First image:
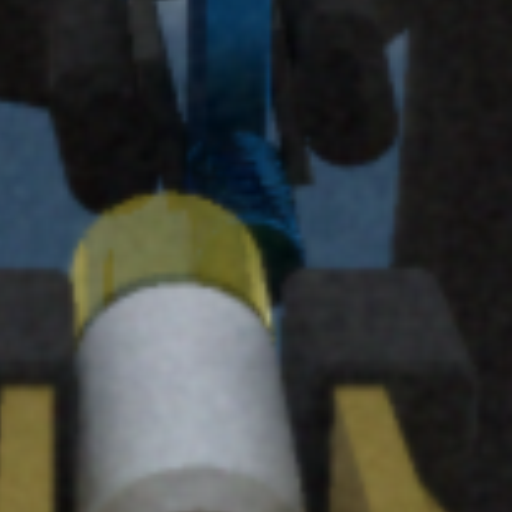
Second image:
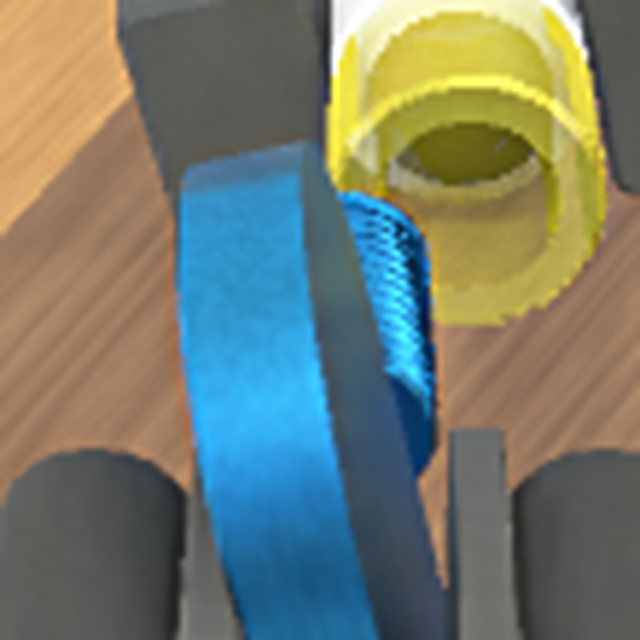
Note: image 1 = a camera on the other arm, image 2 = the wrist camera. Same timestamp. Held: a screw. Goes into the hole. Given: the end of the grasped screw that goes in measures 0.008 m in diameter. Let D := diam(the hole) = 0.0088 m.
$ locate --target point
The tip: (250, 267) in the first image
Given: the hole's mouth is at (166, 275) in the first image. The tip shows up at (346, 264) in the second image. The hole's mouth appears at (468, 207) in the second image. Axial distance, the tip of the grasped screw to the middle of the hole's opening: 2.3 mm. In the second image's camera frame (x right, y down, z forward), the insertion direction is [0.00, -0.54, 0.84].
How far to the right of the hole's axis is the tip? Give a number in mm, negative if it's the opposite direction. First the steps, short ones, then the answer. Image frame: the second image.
Tip at (346, 264), hole at (468, 207)
Gap along the axis ≈ 2.3 mm
Pushed straight in, it lands at (346, 242)
Its miss has a component of 122.5 px to the left
Scale that way ≈ 21.15 px/mm
Offset = 122.5 / 21.15 = 5.8 mm
=> -5.8

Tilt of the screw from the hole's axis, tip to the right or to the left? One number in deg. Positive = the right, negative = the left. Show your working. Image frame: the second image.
Tip at (346, 264)
30 mm back along its center line: (346, 616)
If it were straight, that would be at (346, 616)
The difference has a component of 0.0 px to the right
At about 25.65 px/mm, that's 0.0 / 25.65 = 0.0 mm
Its rear end leans asin(0.0 / 30) = 0° that way
=> 0

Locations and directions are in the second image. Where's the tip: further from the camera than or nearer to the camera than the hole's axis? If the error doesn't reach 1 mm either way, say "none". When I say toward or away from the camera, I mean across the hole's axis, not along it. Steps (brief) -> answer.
The second image: tip at (346, 264), hole at (468, 207)
The first image: tip at (250, 267), hole at (166, 275)
Let g be the gap along the axis, d the offset away from the second image's camera, and s the offset to the right in the second image
s ≈ -5.8 mm
In the second image it looks 2.2 mm out along the axis: 0.44 g + 0.9 d + 0.04 s = 2.2
In the first image it looks 0.1 mm out along the axis: 0.46 g - 0.89 d - 0.07 s = 0.1
Solving: g = 2.3 mm, d = 1.6 mm
=> Further
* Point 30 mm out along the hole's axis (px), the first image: (149, 106)
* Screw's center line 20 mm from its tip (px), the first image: (231, 150)
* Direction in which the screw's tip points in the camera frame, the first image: [0.00, 0.43, -0.90]
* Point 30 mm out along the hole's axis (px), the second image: (491, 545)
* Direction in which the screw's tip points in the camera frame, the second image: [0.00, -0.54, 0.84]
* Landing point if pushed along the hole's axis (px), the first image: (252, 282)
